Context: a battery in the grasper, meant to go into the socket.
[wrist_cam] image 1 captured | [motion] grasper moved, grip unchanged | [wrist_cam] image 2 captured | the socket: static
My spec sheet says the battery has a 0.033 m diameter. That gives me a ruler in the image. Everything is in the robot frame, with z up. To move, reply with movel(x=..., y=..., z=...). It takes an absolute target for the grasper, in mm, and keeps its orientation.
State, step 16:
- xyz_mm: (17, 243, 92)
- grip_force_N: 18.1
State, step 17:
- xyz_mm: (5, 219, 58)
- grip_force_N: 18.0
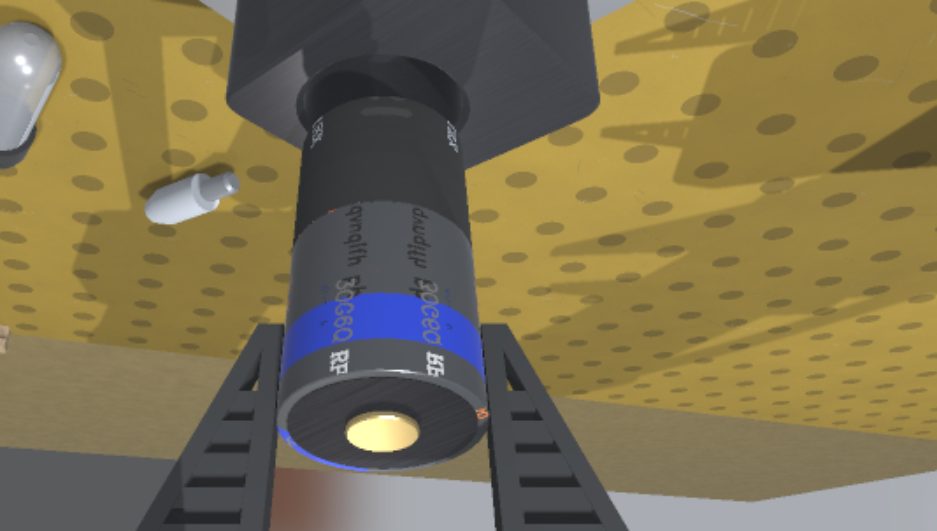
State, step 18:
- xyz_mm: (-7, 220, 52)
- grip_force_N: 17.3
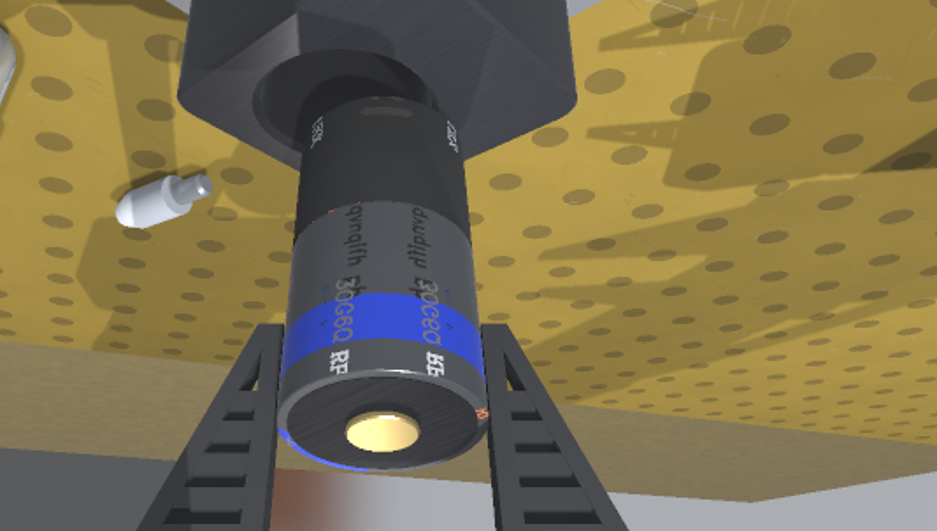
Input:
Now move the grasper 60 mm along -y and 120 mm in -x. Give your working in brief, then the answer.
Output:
Now at (-7, 220, 52)
Move by (-120, -60, 0)
x: -7 - 120 = -127
y: 220 - 60 = 160
z: 52 + 0 = 52
So: movel(x=-127, y=160, z=52)
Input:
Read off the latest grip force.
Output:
17.3 N
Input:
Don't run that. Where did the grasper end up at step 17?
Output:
(5, 219, 58)
